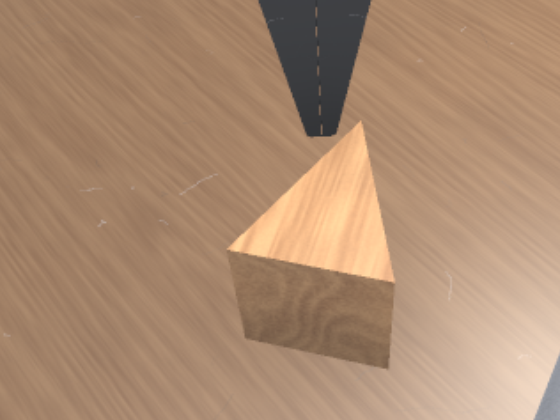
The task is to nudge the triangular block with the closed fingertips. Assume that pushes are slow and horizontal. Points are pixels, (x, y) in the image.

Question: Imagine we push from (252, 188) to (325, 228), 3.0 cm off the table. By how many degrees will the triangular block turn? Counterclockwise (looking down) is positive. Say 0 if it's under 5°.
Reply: -23
